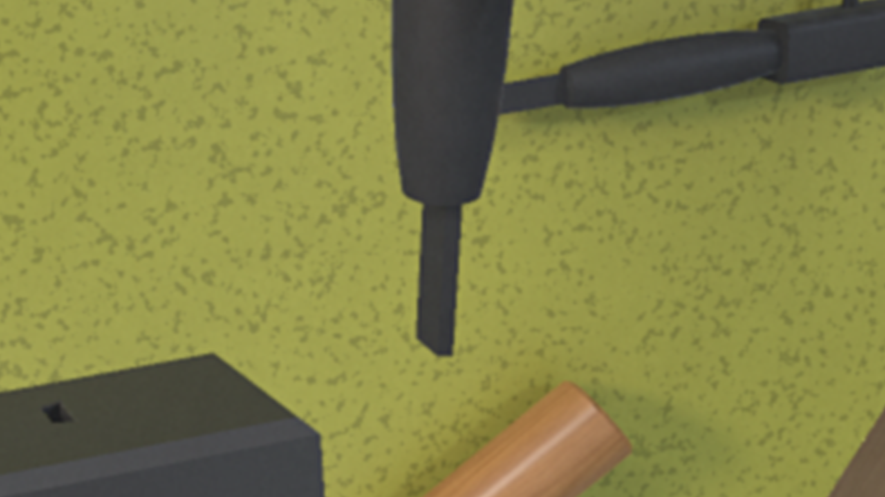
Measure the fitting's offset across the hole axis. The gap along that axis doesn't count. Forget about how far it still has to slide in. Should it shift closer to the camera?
Yes
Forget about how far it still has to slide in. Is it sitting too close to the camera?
No
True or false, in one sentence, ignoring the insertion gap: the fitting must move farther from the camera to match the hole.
False, it must not move farther from the camera.
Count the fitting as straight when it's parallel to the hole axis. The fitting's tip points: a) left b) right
a
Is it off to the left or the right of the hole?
right
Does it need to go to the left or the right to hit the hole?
left
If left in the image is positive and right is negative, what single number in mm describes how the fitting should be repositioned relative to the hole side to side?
+29.7 mm
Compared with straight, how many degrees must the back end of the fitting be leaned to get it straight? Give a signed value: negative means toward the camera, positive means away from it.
+9°
